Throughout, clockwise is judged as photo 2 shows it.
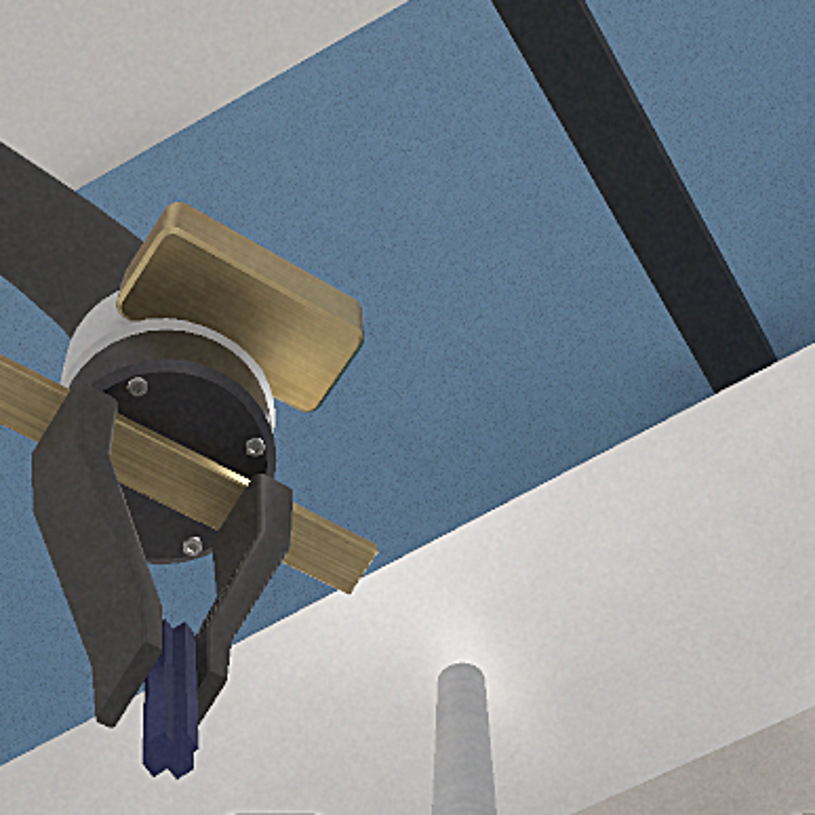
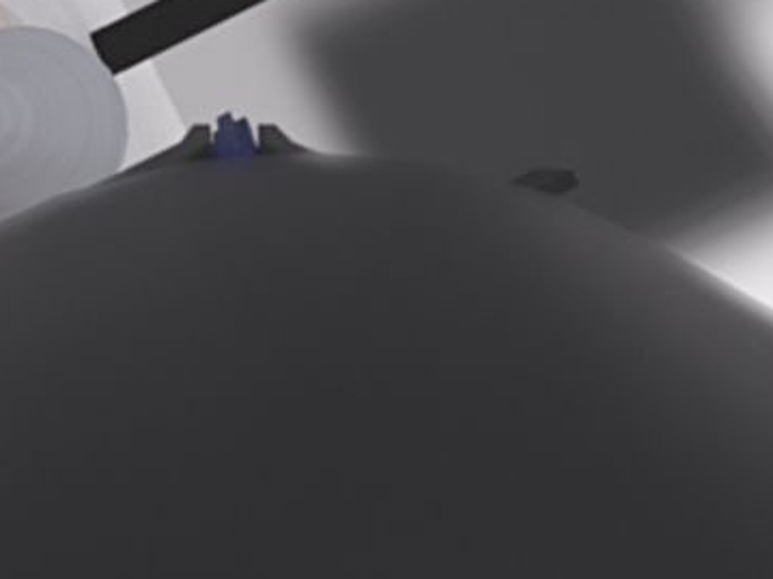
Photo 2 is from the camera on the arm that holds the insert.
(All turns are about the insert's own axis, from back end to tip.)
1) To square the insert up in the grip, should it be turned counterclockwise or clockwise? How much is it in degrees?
clockwise, 27°
